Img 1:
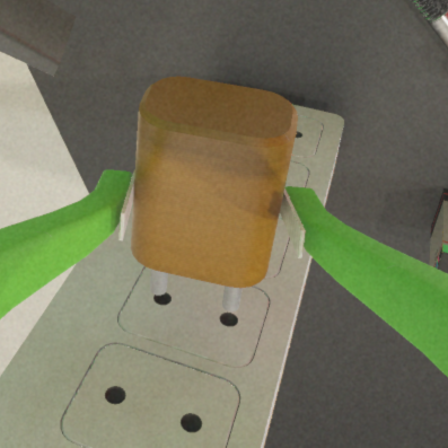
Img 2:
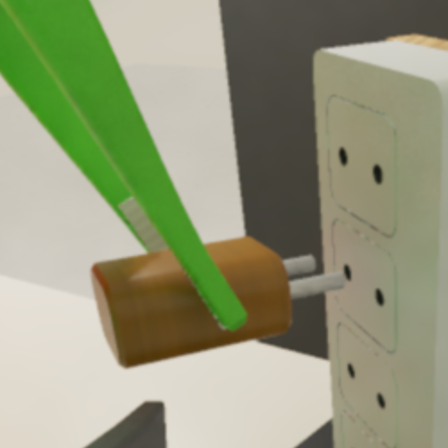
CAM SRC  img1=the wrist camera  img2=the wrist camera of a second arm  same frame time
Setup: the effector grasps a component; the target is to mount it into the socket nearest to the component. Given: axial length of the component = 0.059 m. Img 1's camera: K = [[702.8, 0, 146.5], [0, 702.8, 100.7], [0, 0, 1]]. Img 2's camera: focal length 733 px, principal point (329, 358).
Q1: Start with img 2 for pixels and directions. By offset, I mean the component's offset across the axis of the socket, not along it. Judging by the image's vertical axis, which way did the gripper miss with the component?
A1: Up
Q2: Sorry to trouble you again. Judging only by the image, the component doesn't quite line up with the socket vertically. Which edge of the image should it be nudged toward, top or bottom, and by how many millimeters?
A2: Bottom, 6 mm
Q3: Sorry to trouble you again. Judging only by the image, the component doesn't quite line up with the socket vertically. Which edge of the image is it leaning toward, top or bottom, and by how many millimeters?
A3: Top, 6 mm
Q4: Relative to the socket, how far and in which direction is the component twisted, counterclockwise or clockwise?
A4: It's twisted 7° counterclockwise.
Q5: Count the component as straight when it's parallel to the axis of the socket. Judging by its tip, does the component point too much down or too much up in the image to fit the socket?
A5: down
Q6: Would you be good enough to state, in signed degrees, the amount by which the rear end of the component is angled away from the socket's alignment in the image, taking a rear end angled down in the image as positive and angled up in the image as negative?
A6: -2°
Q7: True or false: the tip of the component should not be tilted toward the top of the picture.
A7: False
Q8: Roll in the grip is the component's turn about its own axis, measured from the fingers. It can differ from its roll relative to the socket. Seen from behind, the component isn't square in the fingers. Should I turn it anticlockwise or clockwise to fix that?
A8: anticlockwise
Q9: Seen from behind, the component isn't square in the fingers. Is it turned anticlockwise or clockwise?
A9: clockwise
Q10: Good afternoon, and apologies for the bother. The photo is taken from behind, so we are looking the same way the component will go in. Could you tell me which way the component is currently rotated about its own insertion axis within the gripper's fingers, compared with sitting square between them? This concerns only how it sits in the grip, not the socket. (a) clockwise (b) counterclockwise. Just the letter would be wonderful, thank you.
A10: a
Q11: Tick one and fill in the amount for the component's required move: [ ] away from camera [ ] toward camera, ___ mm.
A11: Away from camera, 2 mm
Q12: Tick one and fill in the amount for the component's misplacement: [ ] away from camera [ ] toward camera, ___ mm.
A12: Toward camera, 2 mm
